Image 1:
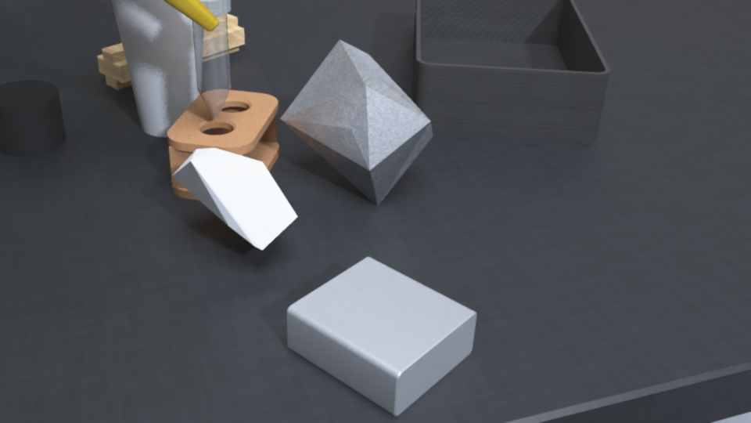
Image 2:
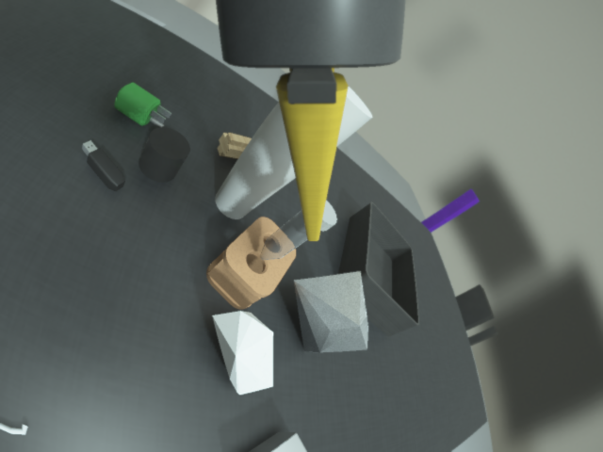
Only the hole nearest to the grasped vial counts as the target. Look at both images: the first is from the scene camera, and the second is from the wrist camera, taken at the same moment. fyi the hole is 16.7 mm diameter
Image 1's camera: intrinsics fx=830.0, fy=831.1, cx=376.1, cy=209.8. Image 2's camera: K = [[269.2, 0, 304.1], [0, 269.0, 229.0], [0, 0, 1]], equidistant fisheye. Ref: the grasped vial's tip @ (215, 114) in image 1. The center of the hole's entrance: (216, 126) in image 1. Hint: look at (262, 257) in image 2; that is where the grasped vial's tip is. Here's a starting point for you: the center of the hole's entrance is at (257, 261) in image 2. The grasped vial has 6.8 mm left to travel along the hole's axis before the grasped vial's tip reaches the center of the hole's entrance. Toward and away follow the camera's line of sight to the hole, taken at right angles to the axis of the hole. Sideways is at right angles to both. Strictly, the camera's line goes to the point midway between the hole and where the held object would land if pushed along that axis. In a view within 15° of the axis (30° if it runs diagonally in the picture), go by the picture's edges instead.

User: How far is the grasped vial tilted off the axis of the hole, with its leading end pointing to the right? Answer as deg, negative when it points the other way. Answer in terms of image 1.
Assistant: 0
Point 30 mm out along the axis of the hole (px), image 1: (213, 70)
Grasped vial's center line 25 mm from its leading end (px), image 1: (212, 67)
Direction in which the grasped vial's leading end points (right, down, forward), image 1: [-0.04, 0.85, 0.52]
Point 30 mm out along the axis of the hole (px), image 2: (283, 241)
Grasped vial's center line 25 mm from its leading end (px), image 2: (284, 240)
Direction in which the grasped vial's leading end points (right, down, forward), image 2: [-0.67, 0.50, 0.54]
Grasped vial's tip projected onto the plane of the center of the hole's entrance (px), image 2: (256, 261)
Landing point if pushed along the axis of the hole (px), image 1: (216, 126)
